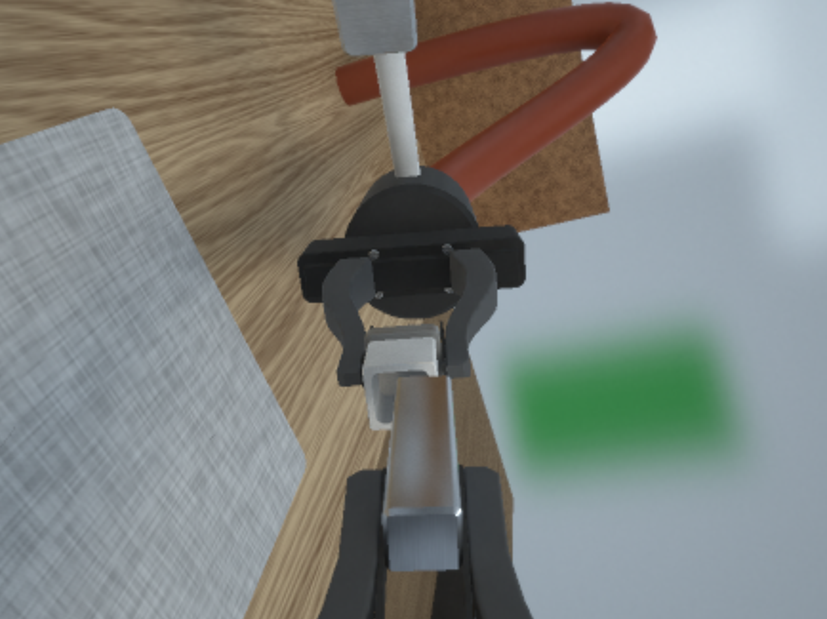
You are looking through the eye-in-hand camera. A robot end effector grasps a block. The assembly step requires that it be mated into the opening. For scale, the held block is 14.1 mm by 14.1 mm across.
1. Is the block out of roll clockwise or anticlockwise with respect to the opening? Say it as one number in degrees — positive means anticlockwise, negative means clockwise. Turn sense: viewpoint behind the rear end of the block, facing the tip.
-2.9

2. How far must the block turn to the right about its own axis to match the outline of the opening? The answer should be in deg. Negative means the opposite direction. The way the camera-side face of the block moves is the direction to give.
-2.9

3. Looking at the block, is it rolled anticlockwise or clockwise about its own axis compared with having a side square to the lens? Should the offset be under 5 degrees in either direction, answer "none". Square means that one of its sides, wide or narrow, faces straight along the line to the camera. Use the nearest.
none

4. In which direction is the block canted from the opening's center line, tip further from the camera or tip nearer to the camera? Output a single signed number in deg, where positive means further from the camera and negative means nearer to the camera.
0.0

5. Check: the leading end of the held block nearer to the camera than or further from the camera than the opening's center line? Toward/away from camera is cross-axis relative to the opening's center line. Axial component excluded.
Nearer

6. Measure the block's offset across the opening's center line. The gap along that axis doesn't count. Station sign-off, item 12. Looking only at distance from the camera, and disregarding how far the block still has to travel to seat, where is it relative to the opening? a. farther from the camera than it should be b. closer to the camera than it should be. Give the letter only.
b

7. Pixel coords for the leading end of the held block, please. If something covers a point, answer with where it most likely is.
(424, 398)

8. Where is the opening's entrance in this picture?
(401, 397)

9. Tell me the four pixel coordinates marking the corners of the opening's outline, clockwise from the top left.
(370, 373), (428, 369), (432, 420), (376, 424)

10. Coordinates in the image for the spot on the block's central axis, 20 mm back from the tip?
(423, 444)

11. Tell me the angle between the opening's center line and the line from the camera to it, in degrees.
30.5

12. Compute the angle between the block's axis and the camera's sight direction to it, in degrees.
30.5

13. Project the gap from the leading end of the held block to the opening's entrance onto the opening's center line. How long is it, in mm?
10.1 mm

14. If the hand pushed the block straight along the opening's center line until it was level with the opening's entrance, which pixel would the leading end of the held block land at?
(424, 379)
